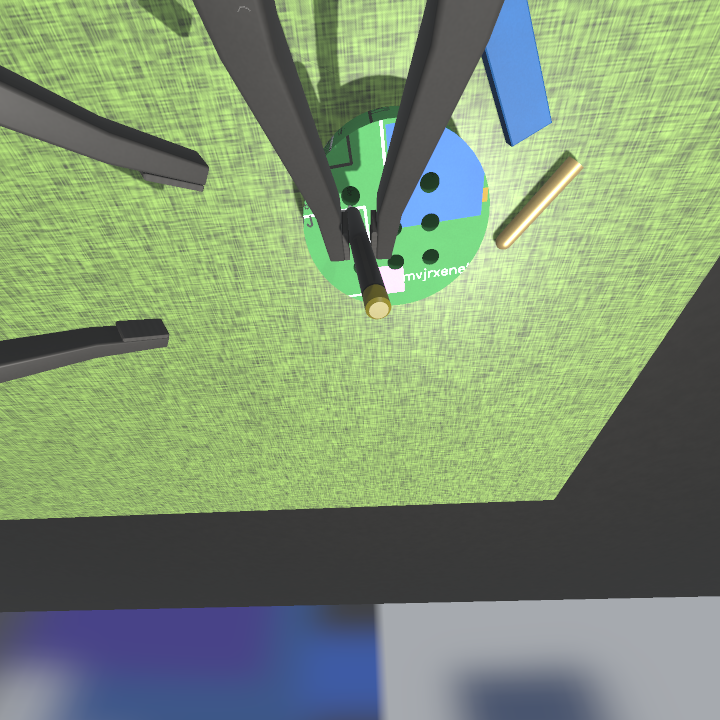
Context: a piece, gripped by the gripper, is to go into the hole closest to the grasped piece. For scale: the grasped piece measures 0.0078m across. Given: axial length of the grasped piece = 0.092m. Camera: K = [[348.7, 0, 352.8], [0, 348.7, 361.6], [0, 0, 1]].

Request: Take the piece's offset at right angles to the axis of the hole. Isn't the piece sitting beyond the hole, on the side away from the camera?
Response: Yes
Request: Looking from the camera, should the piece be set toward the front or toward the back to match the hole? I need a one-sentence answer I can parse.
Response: It should be set toward the front.
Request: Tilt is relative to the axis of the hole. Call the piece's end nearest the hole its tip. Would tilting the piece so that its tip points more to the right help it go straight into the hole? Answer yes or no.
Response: yes
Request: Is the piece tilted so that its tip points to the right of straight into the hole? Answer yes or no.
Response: no
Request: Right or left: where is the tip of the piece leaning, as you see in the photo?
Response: left
